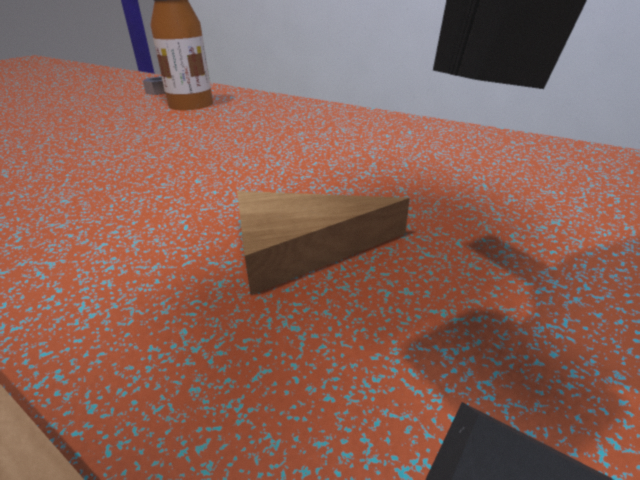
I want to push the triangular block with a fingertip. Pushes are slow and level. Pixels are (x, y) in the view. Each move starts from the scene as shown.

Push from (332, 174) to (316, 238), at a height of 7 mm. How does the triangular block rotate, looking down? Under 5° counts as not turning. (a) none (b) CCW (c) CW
c

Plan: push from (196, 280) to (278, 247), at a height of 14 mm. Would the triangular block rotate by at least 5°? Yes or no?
Yes

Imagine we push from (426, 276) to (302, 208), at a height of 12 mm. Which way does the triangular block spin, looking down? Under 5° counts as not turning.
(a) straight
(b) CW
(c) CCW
c

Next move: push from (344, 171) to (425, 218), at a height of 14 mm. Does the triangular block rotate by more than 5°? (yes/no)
yes

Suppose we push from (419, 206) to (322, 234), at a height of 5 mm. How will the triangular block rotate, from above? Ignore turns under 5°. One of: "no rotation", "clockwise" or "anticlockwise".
clockwise
